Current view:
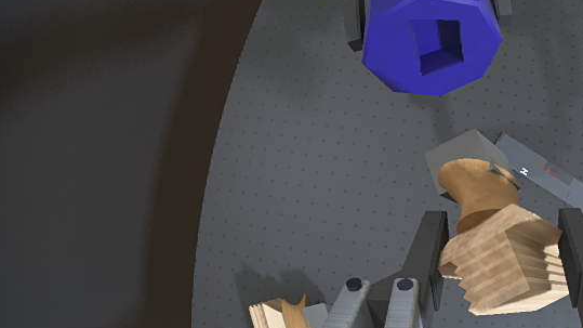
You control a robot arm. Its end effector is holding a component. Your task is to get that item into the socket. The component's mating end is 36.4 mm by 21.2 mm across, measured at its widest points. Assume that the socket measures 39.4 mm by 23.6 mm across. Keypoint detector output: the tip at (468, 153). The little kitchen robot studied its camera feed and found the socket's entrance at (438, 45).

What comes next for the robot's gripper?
Tilt the component's rear end 12° left, pivoting on its tip. Roll it 26° clockwise, as seen from its rear end. Move the component 6.3 mm left and 5.7 mm closer to the camera. Then slide it straight in.

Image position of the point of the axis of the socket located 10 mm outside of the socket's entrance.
(440, 59)

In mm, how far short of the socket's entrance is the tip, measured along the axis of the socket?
62.4 mm

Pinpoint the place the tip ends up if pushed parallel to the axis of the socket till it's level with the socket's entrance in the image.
(452, 52)
